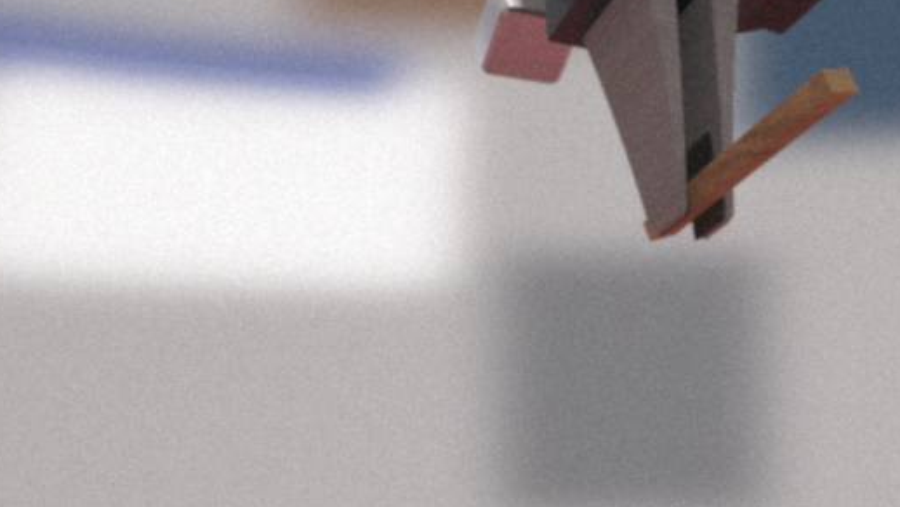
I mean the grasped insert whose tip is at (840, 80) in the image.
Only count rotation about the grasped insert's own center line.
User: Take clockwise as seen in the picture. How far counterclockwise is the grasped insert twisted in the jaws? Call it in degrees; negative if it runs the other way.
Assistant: 19.6

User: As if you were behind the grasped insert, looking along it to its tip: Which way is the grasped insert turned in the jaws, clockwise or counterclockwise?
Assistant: Clockwise

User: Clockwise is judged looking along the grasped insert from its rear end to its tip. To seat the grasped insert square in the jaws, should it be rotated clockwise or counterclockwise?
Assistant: Counterclockwise

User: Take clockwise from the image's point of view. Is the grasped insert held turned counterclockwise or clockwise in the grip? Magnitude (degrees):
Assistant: Counterclockwise, 19.6 degrees
